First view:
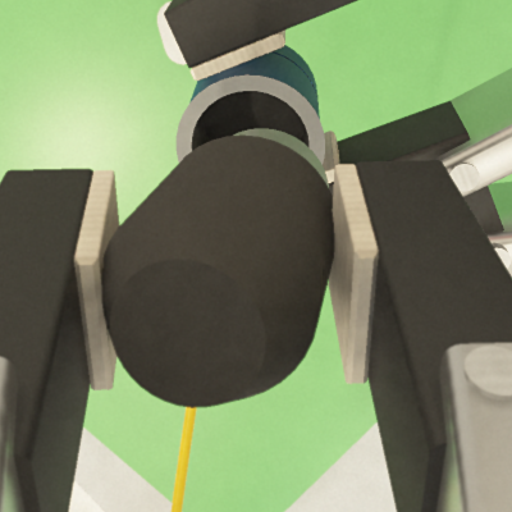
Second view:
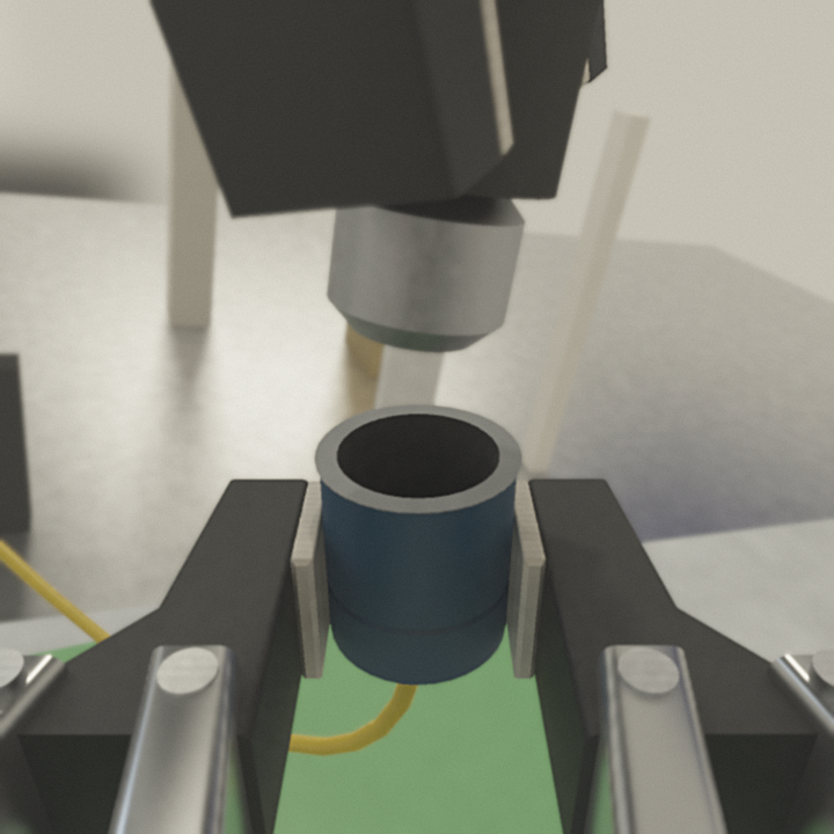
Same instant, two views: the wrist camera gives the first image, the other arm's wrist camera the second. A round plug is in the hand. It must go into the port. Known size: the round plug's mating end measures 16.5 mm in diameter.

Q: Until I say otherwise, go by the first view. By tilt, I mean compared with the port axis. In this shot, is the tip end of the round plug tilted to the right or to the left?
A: It's tilted to the right.
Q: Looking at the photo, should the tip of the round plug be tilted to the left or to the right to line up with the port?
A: To the left.
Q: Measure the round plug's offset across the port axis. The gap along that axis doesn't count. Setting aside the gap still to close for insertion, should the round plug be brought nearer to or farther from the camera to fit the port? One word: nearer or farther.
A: farther
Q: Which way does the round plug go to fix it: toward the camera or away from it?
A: Away from the camera, 0.9 mm.
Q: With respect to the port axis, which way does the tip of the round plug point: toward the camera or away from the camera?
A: Away
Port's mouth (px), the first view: [250, 146]
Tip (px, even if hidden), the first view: [267, 185]
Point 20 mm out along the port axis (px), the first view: [242, 206]
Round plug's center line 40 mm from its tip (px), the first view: [187, 332]
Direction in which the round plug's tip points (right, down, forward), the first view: [0.21, -0.21, 0.96]
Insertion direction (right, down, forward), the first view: [0.07, -0.32, 0.95]
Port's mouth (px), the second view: [418, 452]
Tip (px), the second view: [412, 331]
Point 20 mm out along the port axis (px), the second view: [418, 267]
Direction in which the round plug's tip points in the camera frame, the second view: [-0.15, 0.90, 0.40]
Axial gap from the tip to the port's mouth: 14.9 mm
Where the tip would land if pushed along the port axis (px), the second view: [412, 467]
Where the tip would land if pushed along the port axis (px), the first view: [270, 142]
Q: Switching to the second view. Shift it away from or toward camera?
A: Away
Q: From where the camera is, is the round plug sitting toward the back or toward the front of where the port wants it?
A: front
